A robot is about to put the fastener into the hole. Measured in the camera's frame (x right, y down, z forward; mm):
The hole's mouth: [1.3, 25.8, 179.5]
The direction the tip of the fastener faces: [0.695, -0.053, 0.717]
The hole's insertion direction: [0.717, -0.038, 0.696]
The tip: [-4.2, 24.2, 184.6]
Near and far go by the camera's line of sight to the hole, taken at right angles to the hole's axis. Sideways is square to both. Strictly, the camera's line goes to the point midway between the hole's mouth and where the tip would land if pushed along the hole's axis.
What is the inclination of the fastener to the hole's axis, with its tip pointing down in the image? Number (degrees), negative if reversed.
-1
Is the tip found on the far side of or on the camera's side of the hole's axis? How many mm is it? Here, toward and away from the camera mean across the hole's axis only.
6.9 mm to the far side
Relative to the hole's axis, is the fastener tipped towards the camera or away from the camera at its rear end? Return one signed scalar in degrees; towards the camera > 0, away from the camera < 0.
2
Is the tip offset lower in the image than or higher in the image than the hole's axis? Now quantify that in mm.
3.2 mm higher
